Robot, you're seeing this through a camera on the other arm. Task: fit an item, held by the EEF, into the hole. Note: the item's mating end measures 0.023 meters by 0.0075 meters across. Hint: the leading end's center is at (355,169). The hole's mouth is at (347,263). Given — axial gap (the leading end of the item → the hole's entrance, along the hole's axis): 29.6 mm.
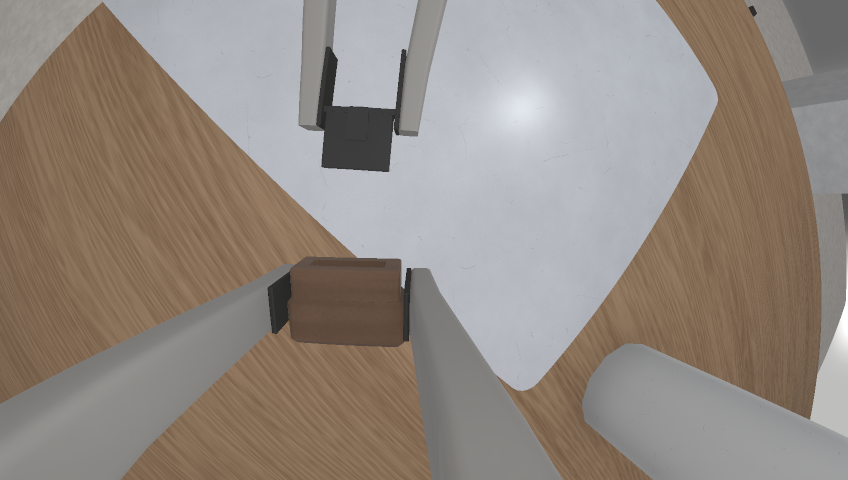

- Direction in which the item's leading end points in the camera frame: [-0.09, 0.98, 0.16]
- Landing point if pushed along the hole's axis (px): (355,254)
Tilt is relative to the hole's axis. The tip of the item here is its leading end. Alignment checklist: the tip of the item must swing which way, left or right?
right
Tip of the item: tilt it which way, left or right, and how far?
4° to the right
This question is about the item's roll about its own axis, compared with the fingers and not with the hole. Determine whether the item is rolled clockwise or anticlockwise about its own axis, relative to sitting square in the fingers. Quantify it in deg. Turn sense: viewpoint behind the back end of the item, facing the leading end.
0°
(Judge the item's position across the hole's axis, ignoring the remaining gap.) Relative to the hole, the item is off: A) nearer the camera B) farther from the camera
B
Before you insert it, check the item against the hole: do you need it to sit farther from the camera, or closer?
Closer
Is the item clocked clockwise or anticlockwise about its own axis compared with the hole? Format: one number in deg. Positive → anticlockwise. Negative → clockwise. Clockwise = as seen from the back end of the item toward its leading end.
0
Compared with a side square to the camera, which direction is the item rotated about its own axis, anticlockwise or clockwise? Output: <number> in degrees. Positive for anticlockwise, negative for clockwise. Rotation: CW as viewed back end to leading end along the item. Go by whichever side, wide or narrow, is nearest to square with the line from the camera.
-9
